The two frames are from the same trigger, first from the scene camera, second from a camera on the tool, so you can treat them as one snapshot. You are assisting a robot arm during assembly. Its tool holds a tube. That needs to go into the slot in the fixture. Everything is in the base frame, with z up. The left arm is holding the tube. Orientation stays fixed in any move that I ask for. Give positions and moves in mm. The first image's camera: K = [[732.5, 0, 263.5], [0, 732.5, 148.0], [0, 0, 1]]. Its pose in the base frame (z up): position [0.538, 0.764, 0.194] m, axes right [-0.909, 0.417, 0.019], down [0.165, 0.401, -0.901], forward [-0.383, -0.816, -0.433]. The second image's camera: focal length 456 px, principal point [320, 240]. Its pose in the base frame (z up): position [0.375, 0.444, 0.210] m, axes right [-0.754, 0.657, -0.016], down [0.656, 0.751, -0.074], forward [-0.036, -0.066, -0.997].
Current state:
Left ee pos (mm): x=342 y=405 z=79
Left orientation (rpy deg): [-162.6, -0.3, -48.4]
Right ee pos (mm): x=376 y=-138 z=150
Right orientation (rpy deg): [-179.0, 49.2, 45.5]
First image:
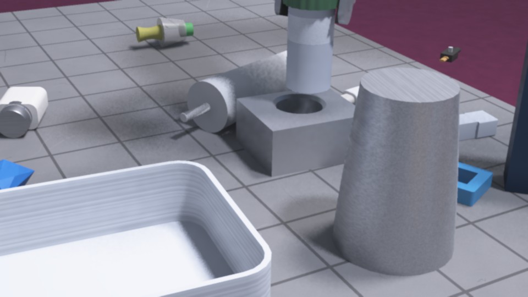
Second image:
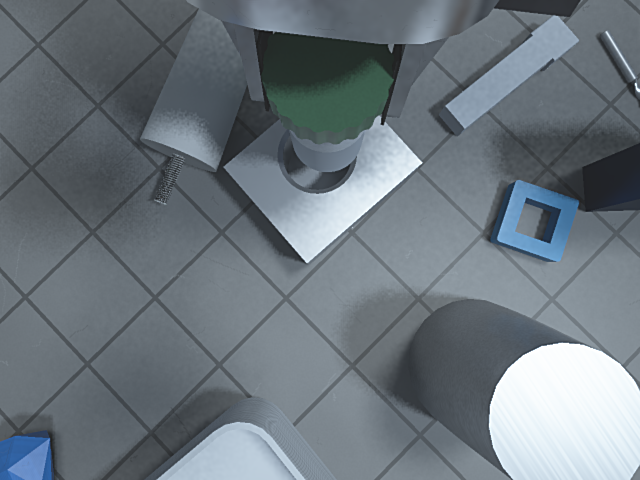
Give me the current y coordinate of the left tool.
405 mm
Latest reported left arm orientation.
[-162.6, -0.3, -48.4]
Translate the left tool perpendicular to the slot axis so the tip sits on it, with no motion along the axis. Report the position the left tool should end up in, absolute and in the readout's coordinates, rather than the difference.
x=347 y=405 z=79
